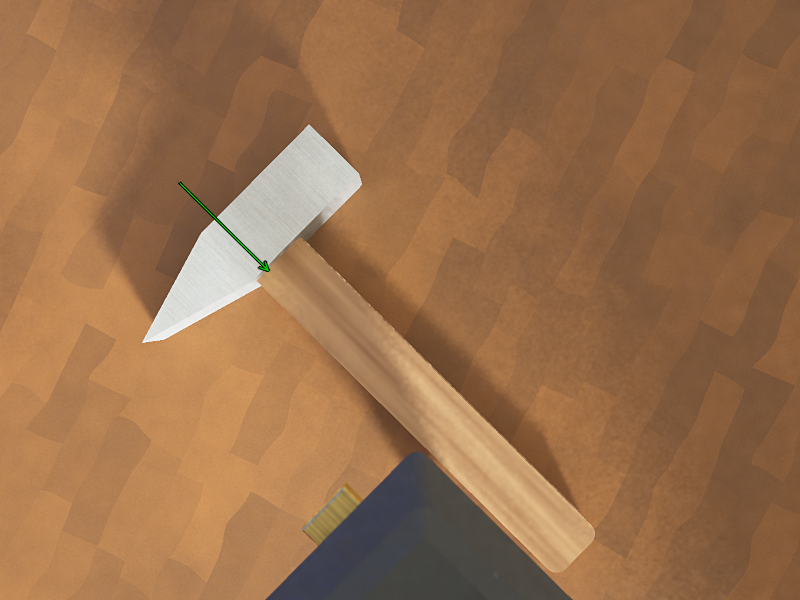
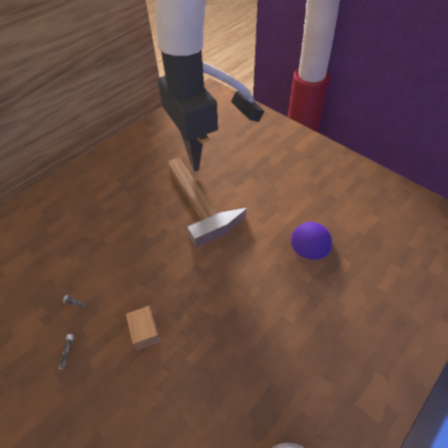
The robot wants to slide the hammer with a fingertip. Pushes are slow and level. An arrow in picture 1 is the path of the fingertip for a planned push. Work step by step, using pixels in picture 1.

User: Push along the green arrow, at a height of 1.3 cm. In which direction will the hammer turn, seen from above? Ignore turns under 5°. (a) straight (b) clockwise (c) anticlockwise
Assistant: Center of mass: (279, 246)
Path: (179, 183) to (268, 270)
Looking along the push, its line passes 1.0 cm right of the center of mass.
Pushing on the right turns it counterclockwise.
Answer: c
